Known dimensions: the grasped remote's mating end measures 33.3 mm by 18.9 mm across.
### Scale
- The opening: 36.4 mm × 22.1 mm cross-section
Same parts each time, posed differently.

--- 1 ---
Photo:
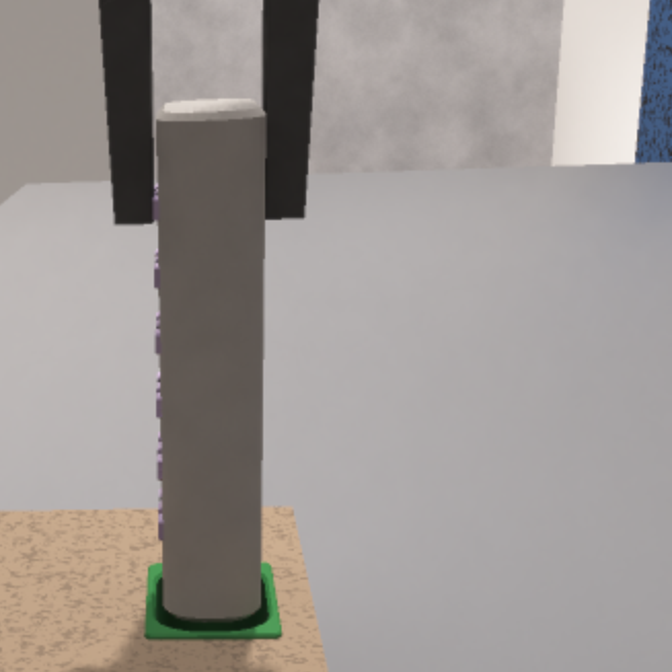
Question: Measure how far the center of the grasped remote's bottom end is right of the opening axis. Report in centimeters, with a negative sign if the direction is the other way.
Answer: 0.0
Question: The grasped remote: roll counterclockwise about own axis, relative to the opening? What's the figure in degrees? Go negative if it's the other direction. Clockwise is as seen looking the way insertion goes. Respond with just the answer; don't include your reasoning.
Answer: 0.0
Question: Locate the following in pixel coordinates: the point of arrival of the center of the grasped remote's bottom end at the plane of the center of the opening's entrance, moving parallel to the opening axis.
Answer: (211, 596)

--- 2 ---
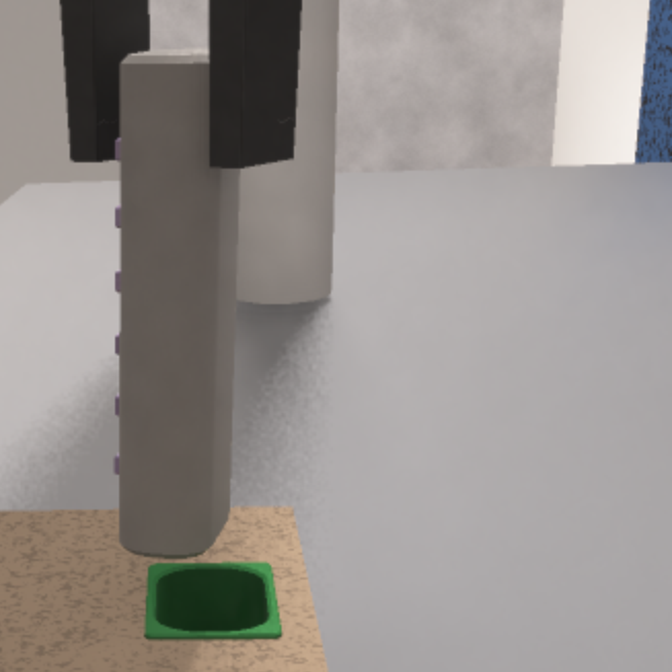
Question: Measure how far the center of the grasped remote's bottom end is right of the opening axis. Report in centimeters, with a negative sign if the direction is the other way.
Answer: -0.7
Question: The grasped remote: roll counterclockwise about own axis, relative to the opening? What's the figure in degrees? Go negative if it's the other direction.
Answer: -12.1
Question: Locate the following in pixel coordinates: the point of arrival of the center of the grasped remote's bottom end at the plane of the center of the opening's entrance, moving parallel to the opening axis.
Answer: (175, 576)

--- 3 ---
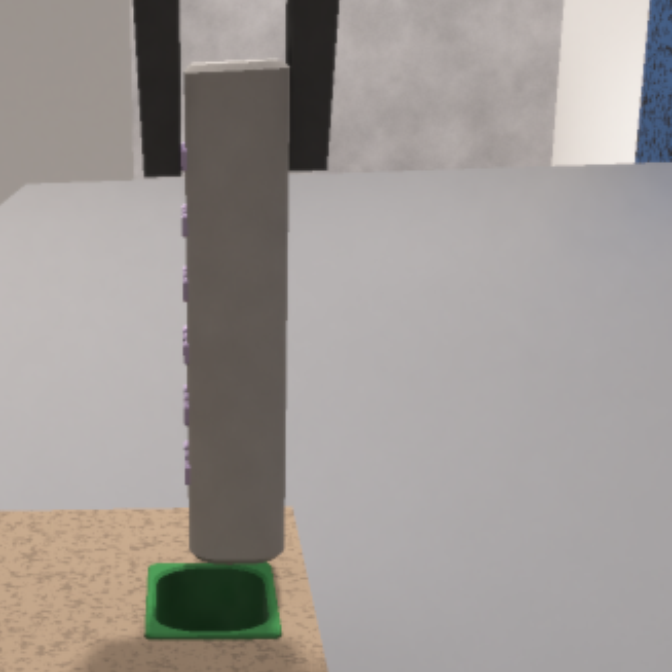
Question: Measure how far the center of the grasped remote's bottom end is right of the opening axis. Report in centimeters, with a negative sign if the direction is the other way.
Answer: 0.5
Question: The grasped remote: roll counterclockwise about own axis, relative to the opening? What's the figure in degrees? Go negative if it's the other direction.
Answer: 0.0
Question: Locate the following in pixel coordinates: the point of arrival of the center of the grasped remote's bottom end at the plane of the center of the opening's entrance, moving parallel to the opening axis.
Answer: (235, 573)

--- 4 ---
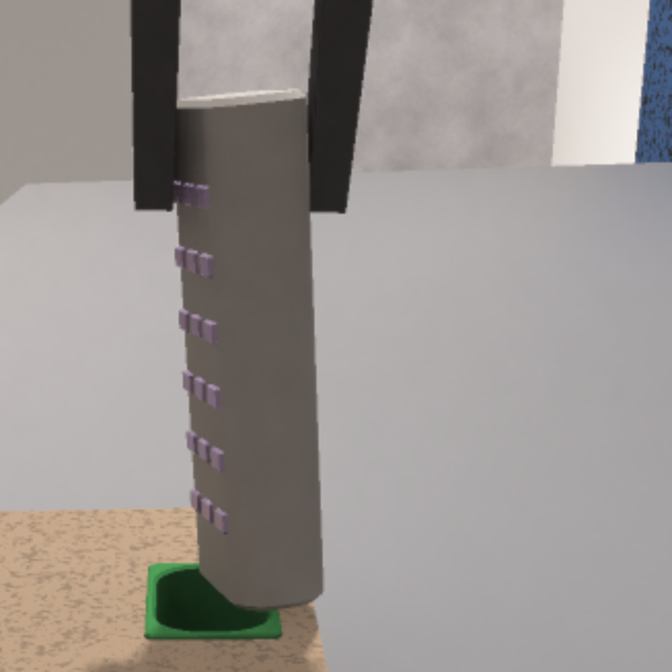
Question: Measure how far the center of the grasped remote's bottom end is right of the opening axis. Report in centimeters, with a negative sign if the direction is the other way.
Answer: 1.0
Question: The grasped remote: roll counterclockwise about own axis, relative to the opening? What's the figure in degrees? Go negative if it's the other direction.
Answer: 16.0
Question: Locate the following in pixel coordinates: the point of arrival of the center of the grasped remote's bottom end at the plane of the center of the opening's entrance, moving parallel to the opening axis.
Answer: (260, 595)

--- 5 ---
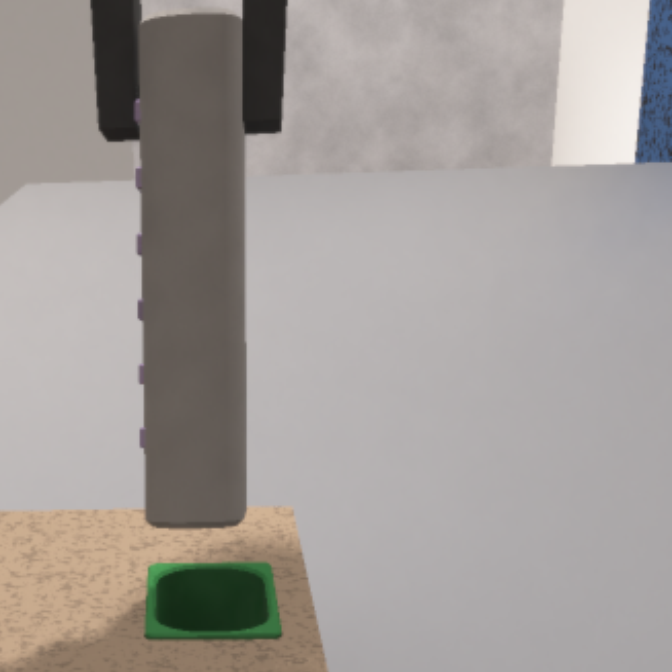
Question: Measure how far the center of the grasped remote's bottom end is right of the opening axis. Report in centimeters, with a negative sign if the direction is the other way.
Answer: -0.3
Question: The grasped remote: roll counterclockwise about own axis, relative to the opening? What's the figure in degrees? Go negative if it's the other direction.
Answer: -3.5
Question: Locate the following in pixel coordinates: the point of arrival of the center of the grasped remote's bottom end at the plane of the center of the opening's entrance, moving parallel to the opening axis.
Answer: (197, 596)

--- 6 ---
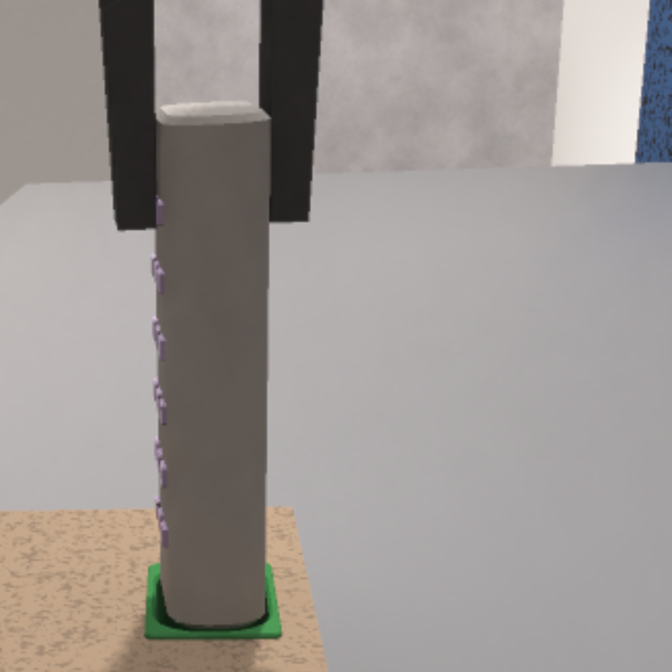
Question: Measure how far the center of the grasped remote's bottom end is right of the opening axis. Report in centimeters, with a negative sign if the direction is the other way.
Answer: 0.0
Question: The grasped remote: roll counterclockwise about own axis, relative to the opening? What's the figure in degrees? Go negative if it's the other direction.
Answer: 4.6
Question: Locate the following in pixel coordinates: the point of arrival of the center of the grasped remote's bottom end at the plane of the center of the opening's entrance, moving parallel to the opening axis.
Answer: (211, 600)

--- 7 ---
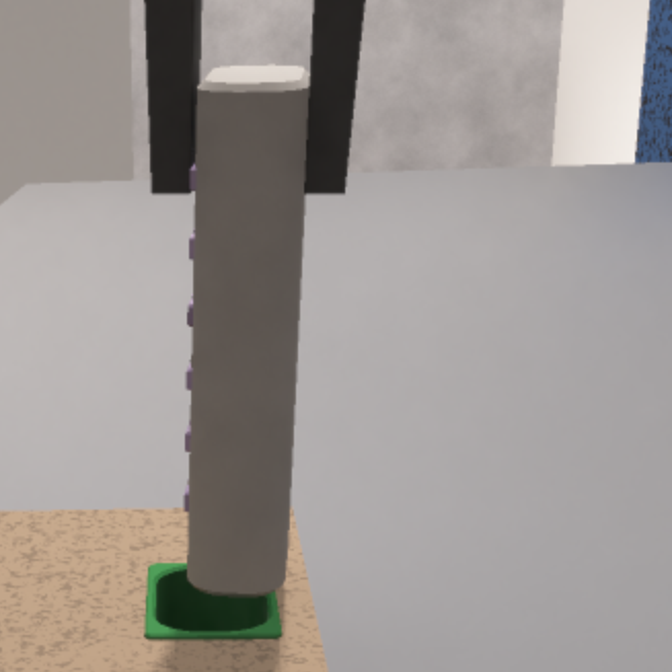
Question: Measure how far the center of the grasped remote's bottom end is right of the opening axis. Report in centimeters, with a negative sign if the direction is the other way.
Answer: 0.5
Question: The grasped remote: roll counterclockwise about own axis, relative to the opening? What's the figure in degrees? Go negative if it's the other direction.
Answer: -5.5
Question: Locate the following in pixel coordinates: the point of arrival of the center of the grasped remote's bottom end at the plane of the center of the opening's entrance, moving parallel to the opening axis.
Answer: (238, 593)

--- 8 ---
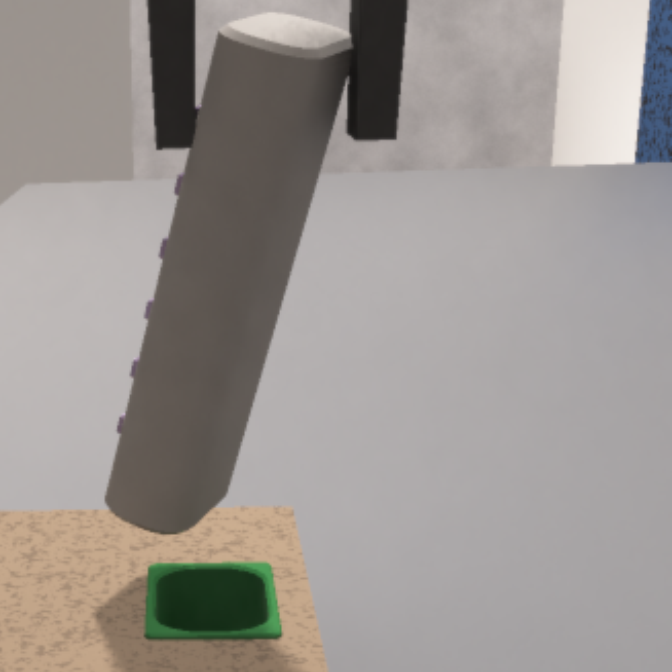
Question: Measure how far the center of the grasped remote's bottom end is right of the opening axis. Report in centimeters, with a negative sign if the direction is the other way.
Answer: -0.9
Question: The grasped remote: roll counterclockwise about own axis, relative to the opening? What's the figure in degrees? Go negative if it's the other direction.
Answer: -21.4
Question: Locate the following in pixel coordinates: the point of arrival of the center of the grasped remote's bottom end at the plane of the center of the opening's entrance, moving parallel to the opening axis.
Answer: (166, 576)
